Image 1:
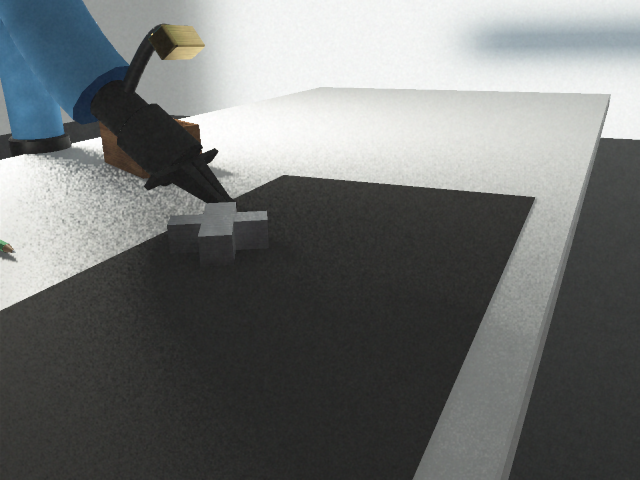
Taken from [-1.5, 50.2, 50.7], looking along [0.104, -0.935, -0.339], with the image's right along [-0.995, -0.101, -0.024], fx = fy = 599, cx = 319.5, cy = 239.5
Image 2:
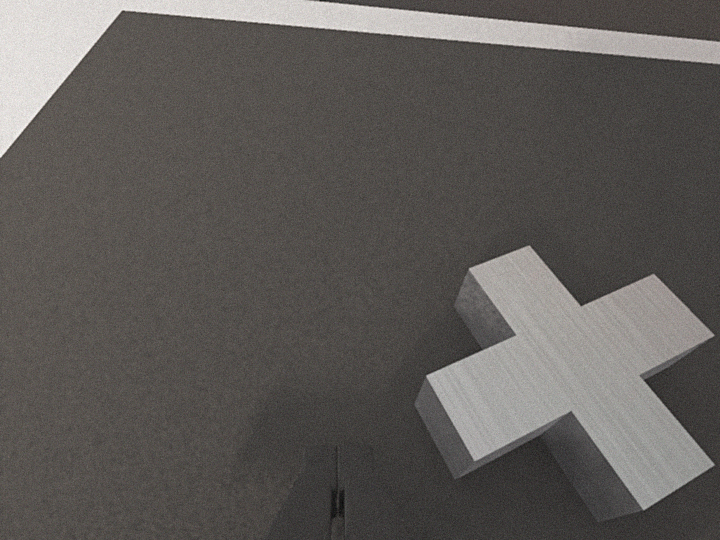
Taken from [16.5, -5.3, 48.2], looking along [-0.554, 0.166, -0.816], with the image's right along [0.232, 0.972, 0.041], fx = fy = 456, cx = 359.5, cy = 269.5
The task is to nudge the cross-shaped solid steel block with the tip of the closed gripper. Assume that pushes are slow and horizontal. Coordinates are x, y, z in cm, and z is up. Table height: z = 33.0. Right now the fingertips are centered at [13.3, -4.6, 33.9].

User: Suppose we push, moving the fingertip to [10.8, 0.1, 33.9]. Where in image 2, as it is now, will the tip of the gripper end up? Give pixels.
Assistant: [458, 353]

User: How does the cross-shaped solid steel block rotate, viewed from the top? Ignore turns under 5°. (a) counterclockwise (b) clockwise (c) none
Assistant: b
